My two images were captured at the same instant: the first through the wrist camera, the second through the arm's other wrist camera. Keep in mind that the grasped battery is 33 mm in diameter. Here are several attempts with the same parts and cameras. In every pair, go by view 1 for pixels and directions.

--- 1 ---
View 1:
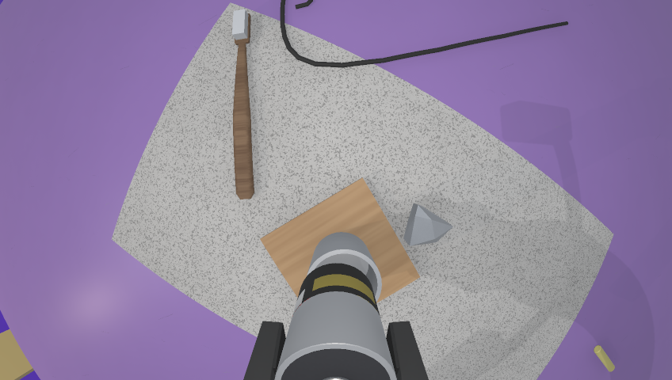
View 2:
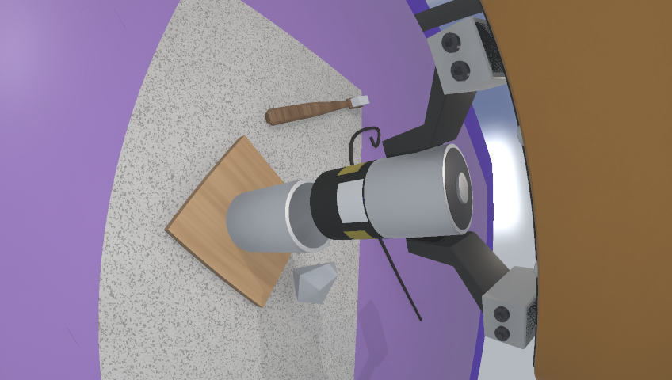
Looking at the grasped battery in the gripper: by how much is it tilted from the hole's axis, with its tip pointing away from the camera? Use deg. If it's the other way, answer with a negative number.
-4
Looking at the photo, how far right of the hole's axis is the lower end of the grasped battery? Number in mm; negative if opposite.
-3.6
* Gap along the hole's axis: 15.3 mm

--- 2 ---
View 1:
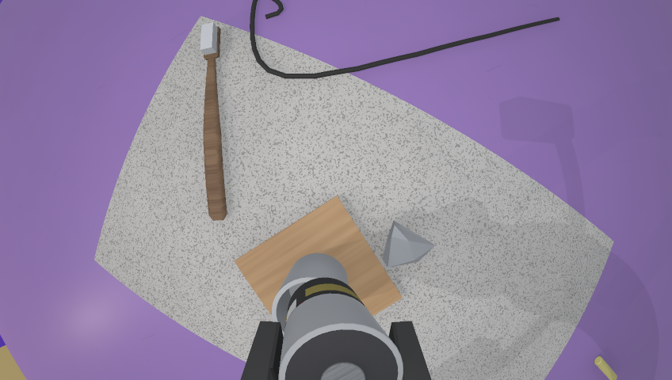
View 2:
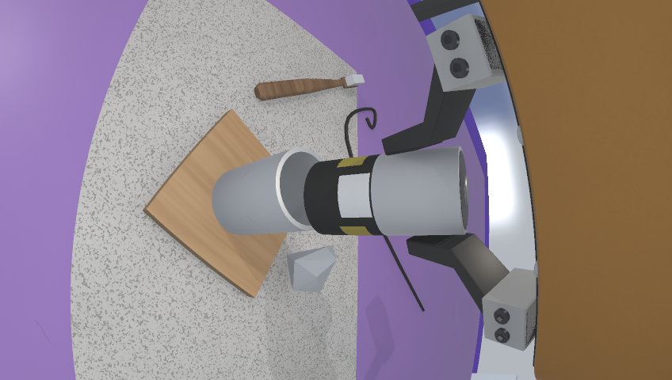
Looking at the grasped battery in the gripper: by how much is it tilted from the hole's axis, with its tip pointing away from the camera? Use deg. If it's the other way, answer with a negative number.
7
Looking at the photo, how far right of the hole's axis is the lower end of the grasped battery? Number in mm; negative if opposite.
5.7
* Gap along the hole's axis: 5.0 mm

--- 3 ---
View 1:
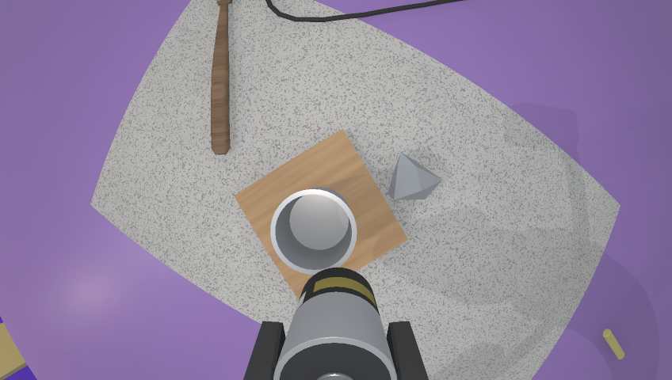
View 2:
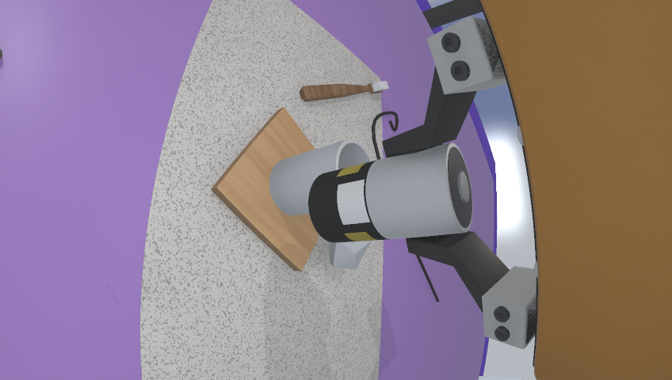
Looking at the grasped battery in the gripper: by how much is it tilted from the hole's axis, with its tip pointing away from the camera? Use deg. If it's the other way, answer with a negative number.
-1
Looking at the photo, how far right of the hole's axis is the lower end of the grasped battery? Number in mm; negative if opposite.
14.9
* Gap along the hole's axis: 2.1 mm

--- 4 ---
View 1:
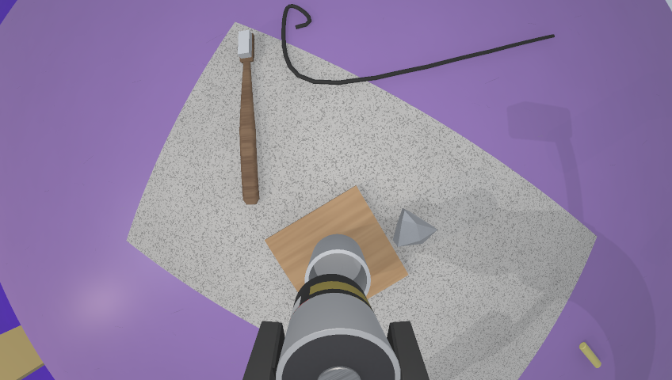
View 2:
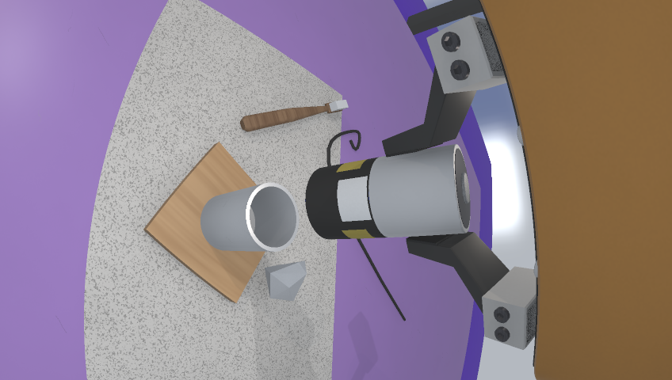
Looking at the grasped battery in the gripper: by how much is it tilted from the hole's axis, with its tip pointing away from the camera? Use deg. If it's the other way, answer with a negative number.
4
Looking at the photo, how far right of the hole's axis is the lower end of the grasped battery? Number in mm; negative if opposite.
-3.3
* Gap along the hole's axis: 39.1 mm
